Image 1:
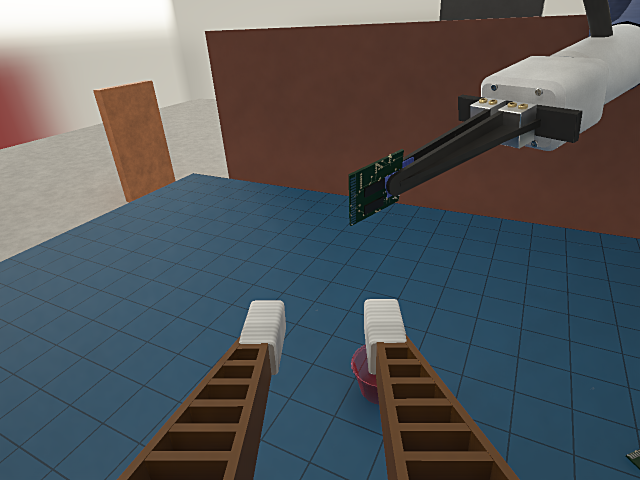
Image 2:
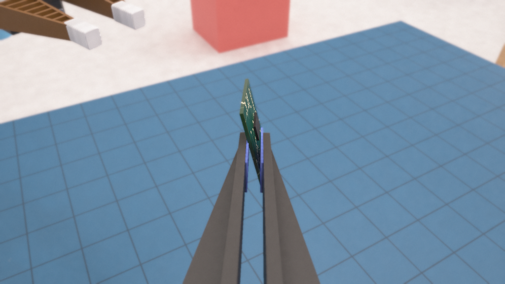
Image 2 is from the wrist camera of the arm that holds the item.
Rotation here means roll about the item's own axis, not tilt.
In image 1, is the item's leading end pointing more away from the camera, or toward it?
Toward
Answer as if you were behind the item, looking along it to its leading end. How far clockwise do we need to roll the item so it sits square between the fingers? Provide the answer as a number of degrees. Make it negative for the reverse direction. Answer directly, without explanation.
15
